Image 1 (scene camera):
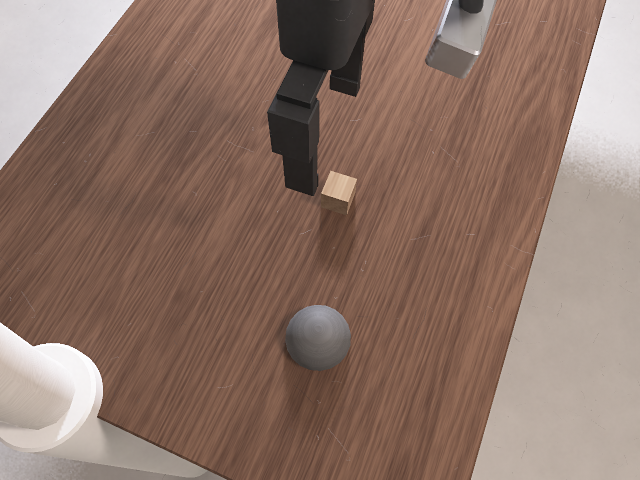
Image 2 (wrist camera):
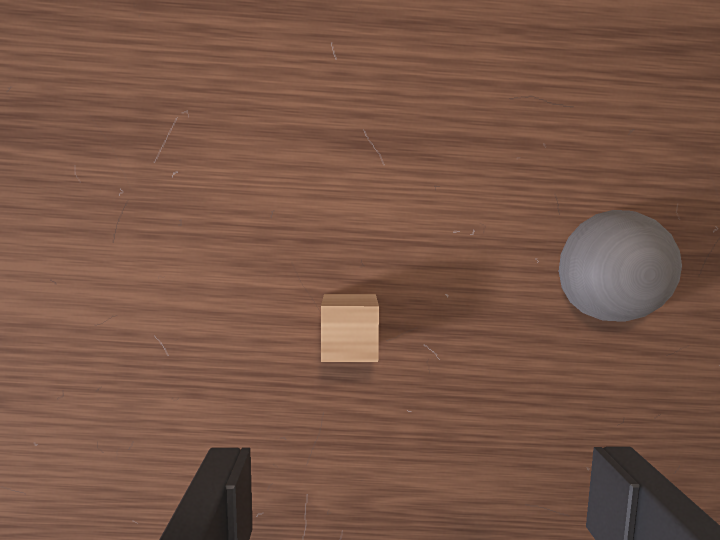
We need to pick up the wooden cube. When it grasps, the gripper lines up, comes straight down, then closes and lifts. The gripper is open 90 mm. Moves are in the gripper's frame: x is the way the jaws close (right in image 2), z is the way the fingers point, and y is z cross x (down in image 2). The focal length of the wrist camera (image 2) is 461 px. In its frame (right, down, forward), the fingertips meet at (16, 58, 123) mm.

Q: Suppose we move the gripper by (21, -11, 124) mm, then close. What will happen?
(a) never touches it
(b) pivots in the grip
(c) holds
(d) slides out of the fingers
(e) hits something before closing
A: e

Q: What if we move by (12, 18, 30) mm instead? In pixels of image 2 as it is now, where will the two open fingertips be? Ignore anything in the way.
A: (306, 480) and (572, 479)

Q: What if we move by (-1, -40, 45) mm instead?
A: (273, 302) and (530, 304)
